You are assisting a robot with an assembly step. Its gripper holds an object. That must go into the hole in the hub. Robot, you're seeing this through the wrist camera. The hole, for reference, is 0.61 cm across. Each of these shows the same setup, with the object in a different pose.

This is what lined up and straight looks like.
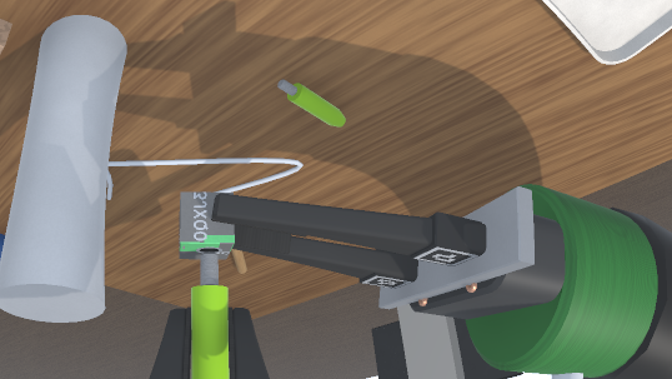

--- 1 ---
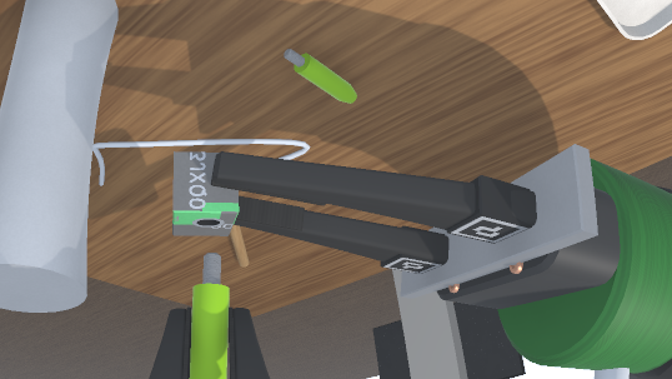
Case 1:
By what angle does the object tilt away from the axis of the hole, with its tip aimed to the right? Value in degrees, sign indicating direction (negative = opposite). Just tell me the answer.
3
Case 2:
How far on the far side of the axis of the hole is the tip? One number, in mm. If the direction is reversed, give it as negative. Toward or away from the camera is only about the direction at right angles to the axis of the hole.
29

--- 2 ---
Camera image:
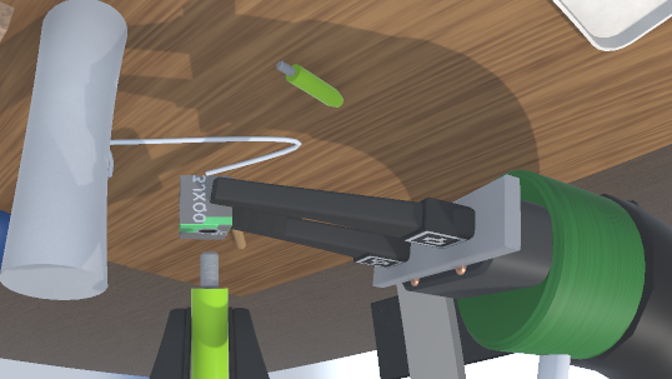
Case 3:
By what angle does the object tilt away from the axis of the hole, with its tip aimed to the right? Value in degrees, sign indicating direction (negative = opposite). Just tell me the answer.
0
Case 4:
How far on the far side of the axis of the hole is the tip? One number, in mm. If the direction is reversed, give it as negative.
-8

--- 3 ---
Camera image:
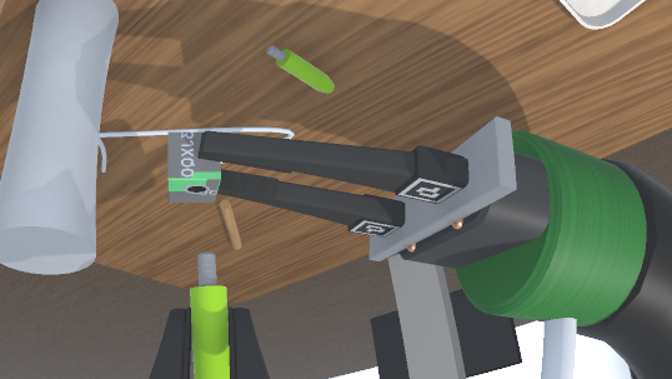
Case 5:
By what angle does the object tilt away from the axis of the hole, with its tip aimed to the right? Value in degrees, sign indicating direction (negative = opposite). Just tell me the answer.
-2
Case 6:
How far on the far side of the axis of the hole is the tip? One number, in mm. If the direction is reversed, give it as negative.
1

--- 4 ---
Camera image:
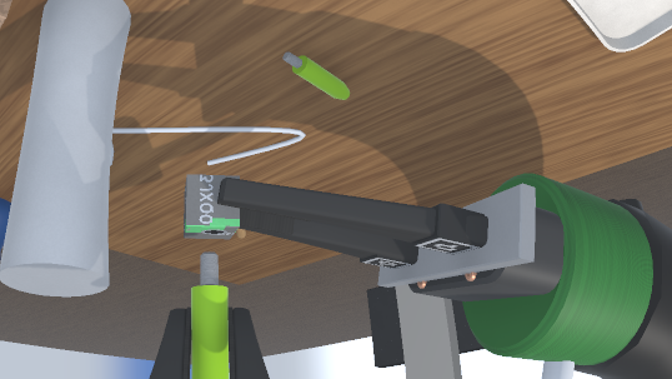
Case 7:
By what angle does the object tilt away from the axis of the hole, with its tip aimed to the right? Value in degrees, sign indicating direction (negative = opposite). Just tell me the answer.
-1
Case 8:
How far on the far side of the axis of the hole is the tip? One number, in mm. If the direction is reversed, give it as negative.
-1

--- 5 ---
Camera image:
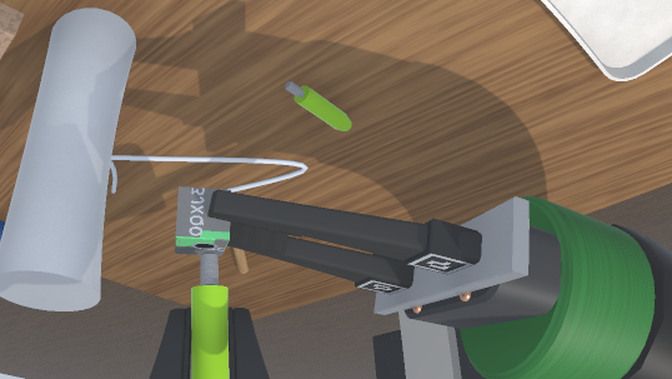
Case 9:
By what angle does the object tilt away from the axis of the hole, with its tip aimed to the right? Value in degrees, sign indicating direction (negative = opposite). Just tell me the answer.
-3
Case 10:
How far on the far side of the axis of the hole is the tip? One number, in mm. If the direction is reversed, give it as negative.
-1
